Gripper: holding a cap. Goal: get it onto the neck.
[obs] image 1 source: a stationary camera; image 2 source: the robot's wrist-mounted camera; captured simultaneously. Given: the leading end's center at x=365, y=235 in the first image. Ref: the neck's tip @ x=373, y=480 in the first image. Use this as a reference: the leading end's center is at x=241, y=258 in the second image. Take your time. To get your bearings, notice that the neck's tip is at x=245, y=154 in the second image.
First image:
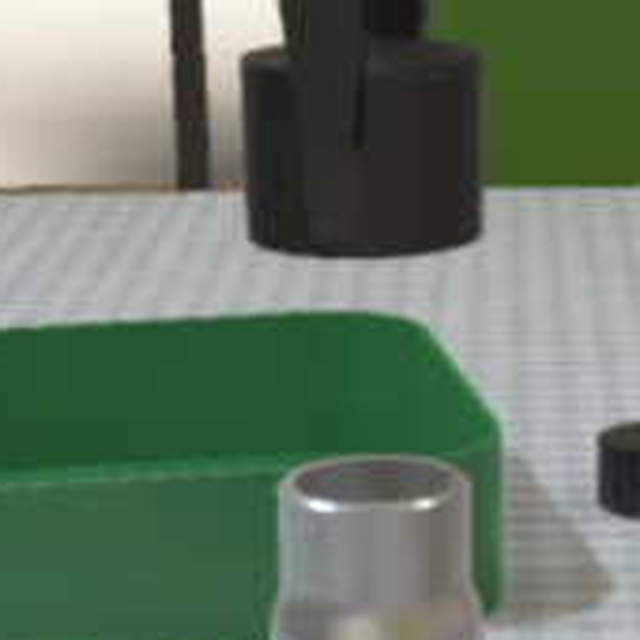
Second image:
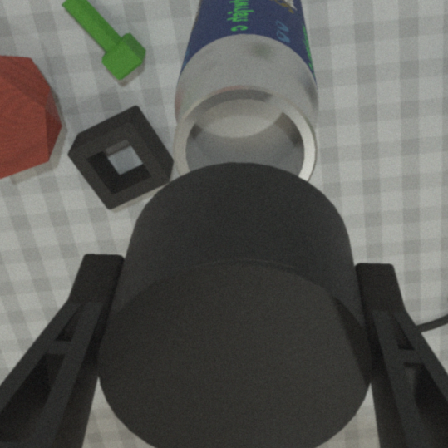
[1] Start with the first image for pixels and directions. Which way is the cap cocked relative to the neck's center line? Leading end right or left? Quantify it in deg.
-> 0 degrees
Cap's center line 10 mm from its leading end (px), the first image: x=363, y=169
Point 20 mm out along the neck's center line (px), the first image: x=370, y=357
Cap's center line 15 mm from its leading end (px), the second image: x=238, y=317
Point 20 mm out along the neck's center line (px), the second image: x=243, y=202
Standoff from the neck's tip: 38.9 mm
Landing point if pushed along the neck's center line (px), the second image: x=245, y=153
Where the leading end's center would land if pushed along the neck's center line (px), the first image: x=371, y=480
